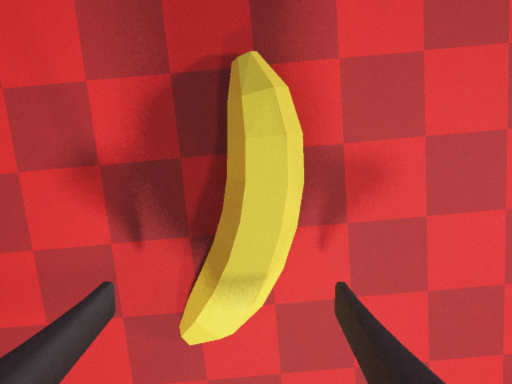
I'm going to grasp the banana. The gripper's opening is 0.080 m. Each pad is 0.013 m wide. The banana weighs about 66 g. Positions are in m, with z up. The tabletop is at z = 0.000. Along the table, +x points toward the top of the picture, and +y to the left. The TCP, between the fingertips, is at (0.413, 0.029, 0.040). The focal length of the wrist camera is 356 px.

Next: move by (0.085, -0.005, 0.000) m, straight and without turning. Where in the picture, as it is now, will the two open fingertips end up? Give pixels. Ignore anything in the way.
(115, 52) and (359, 54)

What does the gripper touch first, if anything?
Nothing
